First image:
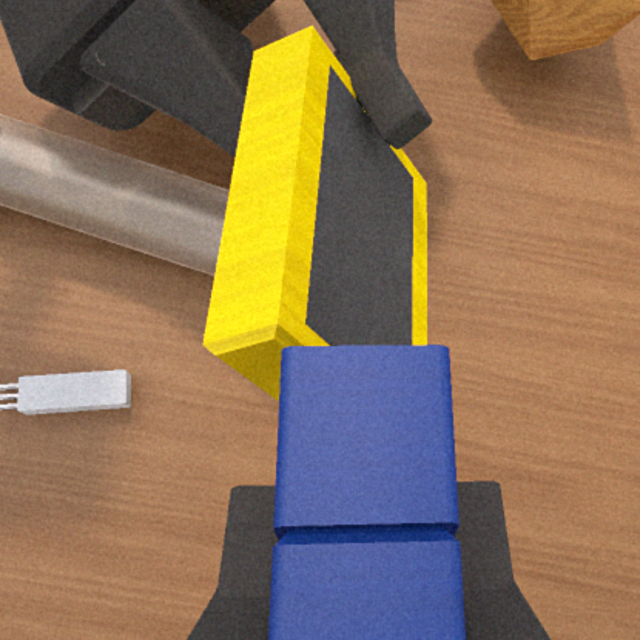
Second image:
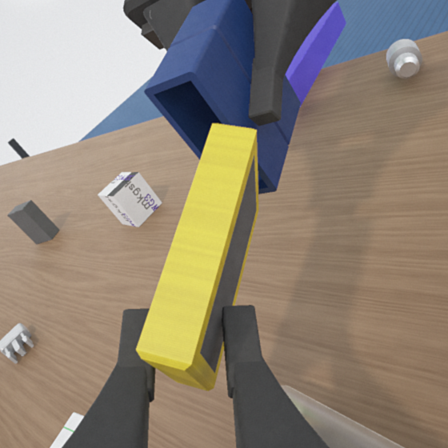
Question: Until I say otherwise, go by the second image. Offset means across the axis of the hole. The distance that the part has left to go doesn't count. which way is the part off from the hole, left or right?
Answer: right

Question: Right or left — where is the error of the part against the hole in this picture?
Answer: Right

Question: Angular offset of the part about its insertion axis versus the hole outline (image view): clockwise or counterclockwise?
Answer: clockwise

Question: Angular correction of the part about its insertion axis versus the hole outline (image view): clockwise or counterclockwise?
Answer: counterclockwise

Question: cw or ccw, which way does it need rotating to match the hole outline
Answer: ccw

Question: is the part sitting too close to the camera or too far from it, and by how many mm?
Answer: too far from the camera, 1.5 mm

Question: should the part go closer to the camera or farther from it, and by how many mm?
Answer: closer to the camera, 1.5 mm

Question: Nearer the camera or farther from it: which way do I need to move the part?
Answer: Nearer the camera.

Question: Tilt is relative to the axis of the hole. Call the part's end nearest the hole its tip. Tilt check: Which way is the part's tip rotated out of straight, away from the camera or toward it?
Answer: The tip is rotated 6.4° toward the camera.

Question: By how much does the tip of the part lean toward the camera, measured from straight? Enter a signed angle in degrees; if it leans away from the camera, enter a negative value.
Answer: 6.4°

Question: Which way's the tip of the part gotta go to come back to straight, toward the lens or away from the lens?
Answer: Away

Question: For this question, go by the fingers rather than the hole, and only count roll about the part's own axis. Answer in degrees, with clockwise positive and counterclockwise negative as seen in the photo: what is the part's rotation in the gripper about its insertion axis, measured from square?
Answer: -9.0°

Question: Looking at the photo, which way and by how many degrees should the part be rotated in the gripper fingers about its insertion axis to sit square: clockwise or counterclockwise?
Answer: clockwise, 9.0°

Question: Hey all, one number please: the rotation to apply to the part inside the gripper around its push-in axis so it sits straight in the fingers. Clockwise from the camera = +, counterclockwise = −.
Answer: 9.0°

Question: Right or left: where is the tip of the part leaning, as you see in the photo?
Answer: left
